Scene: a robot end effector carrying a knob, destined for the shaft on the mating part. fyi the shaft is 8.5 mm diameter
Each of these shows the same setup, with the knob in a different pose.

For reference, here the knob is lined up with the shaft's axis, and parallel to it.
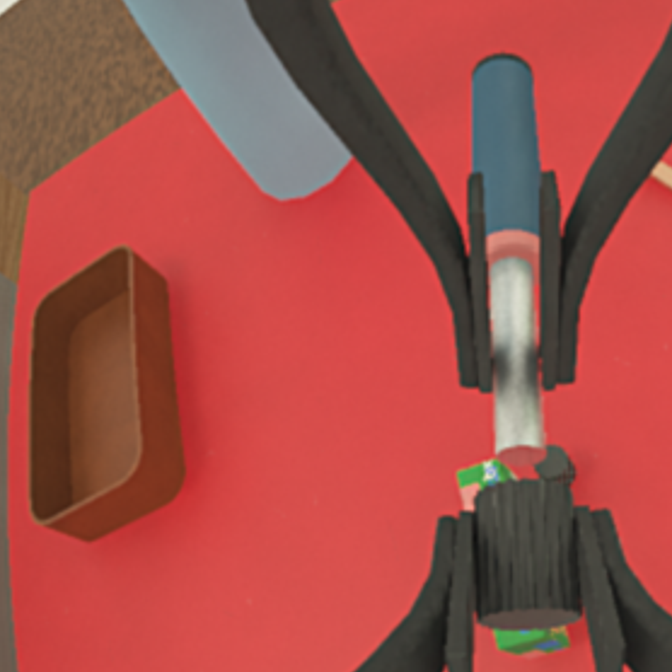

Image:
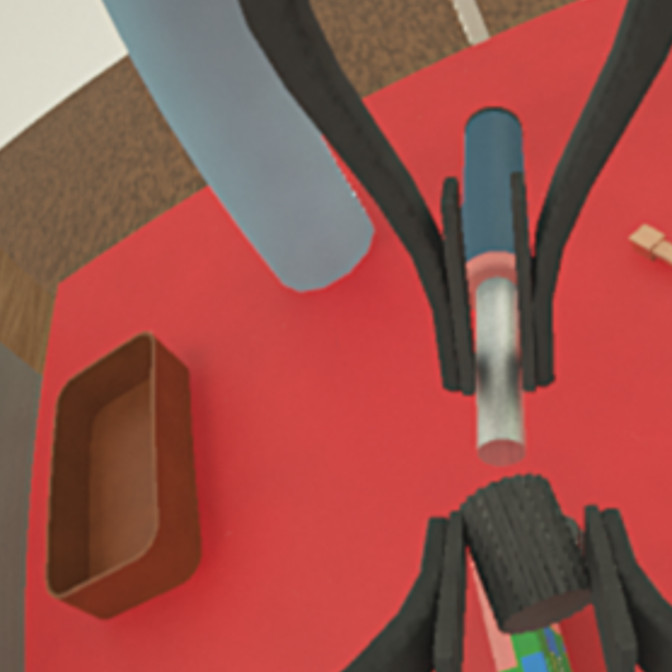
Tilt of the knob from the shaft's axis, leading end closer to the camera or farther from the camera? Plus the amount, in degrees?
Closer, 5 degrees
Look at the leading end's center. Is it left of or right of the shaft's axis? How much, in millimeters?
0.0 mm
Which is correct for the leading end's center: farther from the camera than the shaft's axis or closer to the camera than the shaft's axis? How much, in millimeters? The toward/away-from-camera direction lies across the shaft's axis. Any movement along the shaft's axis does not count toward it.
0.0 mm
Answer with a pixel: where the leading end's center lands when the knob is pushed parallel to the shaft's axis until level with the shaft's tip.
(501, 452)

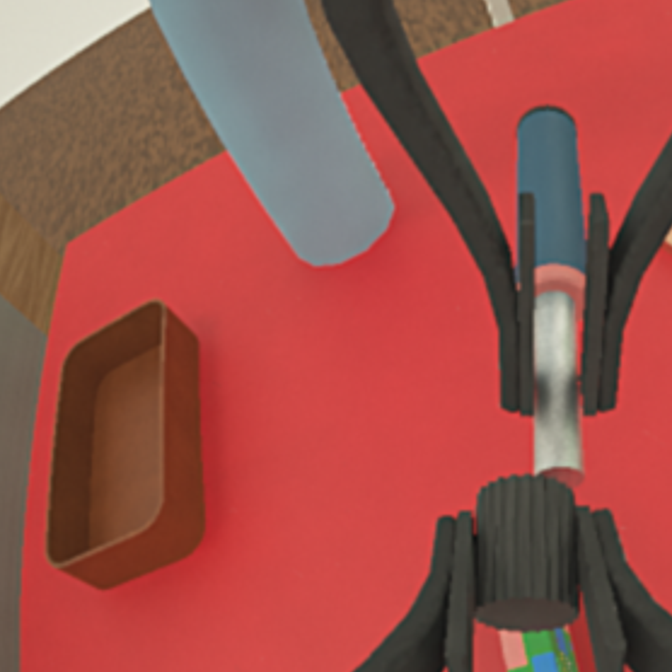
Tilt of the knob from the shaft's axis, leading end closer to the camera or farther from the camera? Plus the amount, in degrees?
0 degrees
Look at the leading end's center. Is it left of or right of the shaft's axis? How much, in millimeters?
Left, 5.7 mm
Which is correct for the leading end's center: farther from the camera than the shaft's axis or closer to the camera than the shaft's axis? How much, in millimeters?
Farther, 0.1 mm
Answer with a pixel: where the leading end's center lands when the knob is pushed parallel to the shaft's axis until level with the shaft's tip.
(525, 480)

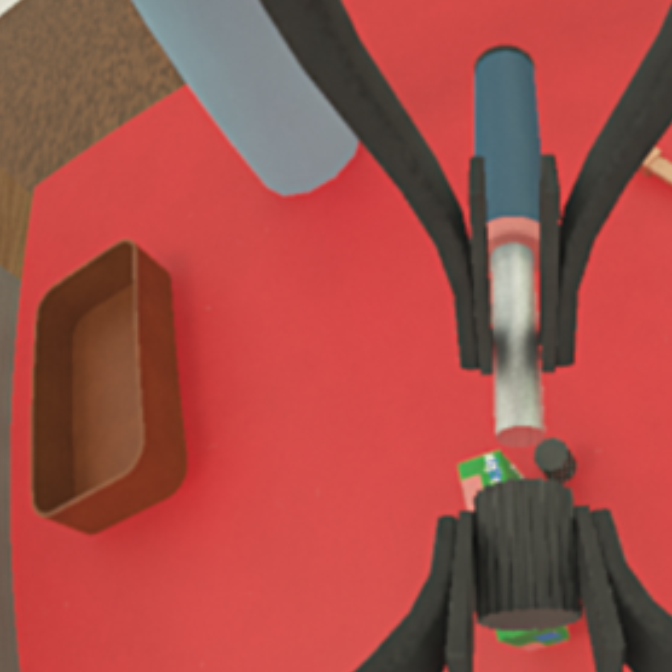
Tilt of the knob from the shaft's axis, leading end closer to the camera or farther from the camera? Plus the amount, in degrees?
0 degrees
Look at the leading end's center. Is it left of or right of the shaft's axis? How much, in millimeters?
0.0 mm
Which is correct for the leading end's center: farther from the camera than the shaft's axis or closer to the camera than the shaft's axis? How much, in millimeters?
0.0 mm
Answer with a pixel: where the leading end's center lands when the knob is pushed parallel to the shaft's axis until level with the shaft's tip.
(520, 436)

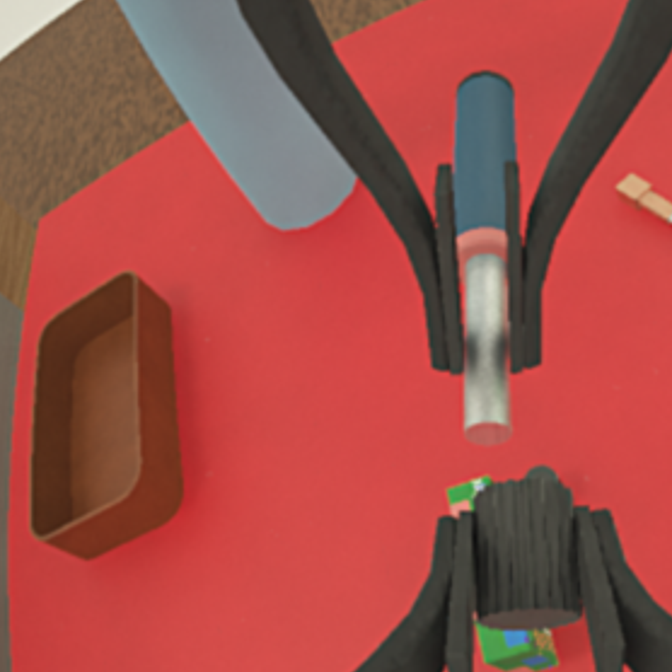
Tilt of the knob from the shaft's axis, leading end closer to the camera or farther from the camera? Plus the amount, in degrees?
Closer, 4 degrees
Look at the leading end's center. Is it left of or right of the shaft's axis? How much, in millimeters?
Right, 5.6 mm
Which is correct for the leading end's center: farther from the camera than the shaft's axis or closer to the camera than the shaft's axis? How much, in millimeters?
Closer, 2.8 mm
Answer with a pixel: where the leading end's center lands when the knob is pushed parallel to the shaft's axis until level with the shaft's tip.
(520, 424)
